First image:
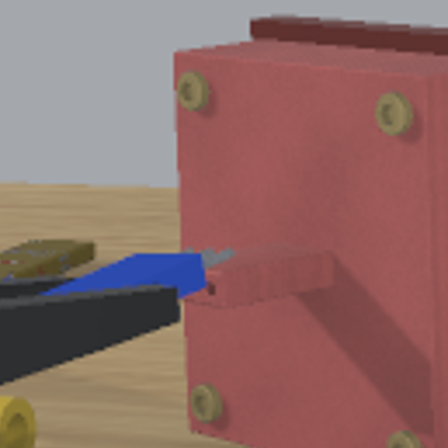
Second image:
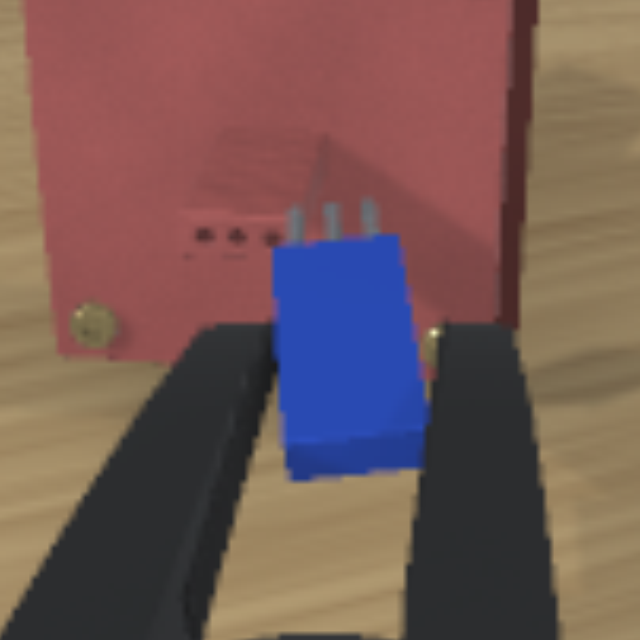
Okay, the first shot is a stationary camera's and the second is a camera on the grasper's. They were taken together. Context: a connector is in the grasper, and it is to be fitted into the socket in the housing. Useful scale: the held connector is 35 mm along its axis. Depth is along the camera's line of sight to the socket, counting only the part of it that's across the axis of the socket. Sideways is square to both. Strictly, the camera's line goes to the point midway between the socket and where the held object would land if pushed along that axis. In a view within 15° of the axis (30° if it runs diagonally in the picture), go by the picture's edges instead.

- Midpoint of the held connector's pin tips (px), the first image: (210,252)
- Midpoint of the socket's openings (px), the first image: (194,286)
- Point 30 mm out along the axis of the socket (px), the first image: (23,320)
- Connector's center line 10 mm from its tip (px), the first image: (165,272)
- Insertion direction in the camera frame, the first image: [0.80, -0.12, 0.59]
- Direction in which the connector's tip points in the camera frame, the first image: [0.66, -0.24, 0.71]
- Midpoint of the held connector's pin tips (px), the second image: (331,207)
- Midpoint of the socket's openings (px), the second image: (238,238)
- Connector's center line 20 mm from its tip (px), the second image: (345,337)
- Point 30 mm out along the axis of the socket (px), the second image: (173,407)
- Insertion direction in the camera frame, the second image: [0.00, -0.51, 0.86]
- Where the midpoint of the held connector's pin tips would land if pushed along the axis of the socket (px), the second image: (338,183)
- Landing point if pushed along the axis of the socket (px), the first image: (240,246)
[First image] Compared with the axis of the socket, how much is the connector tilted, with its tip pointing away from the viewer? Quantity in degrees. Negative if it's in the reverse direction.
+9.4
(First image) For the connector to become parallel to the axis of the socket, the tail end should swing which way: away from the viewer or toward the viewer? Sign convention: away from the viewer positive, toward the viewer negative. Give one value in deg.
+9.4
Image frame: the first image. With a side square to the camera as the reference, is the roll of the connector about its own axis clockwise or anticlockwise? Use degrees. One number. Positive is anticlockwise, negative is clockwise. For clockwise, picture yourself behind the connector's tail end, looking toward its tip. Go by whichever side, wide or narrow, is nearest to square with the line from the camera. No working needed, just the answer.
-18.5
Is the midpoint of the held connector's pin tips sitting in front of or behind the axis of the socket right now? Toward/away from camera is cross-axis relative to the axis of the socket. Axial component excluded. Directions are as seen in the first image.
In front
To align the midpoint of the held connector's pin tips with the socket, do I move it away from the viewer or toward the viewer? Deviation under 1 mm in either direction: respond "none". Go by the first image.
Away
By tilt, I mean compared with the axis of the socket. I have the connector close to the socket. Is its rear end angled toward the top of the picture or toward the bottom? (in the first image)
Bottom
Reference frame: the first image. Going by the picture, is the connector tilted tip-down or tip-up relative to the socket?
tip-up
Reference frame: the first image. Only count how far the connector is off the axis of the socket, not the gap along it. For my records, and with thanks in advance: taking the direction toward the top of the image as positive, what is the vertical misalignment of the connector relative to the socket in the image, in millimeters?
+4.2 mm
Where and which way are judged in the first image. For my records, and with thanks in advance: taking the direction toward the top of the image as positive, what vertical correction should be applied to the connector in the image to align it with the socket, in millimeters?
-4.2 mm
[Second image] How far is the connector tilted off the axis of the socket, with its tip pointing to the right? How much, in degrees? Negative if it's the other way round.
-12.5
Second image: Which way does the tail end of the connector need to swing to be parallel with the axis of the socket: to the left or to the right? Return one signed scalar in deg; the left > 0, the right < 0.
+12.5
